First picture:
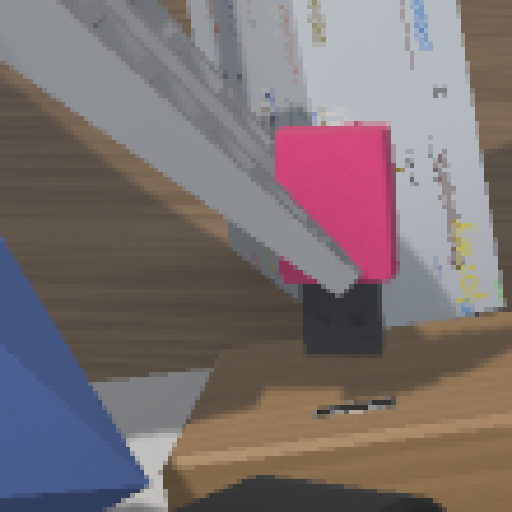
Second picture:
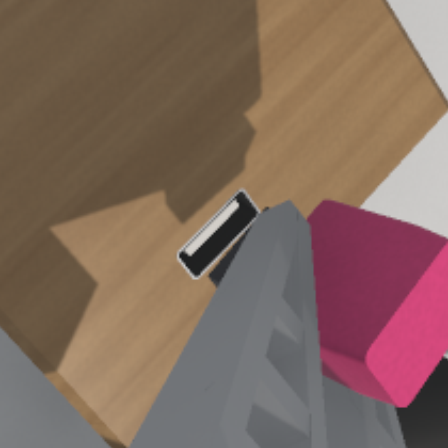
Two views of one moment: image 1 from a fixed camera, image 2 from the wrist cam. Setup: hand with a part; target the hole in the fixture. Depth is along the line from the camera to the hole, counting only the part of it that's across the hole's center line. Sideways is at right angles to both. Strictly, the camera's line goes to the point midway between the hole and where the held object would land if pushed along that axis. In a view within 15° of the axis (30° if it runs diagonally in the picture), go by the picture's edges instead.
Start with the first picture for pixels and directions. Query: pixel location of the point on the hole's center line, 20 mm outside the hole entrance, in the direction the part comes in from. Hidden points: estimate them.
[334, 283]
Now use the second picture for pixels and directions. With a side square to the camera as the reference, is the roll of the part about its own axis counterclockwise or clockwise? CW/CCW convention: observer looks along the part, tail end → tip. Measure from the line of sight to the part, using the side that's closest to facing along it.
clockwise
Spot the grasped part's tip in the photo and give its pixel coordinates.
[245, 251]
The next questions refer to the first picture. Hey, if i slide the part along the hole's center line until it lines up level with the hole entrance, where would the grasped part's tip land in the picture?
[353, 406]
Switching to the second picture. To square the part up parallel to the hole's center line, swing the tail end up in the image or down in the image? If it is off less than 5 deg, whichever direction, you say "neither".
down
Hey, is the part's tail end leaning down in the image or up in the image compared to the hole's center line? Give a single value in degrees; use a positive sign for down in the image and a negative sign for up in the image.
-7
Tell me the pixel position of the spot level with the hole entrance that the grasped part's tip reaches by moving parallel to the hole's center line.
[213, 230]
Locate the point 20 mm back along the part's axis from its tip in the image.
[340, 288]
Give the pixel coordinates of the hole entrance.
[219, 233]
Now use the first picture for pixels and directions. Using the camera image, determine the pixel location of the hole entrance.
[355, 407]
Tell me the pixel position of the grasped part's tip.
[344, 353]
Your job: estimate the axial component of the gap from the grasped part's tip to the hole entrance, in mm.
8.6
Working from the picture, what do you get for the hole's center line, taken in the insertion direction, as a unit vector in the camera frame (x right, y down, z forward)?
[0.13, 0.96, 0.26]
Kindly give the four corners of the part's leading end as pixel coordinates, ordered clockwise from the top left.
[307, 351], [384, 348], [382, 355], [304, 357]
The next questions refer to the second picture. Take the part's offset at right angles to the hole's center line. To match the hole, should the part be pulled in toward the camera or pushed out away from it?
Pushed out
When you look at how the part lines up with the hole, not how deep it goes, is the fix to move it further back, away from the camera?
Yes
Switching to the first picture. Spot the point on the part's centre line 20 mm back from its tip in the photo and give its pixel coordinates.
[337, 226]
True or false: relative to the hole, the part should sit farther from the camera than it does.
False
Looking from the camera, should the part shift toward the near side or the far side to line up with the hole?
Near side
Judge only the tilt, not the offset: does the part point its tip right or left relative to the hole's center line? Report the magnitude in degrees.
6 deg left
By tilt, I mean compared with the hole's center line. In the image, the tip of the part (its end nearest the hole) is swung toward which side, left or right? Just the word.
left
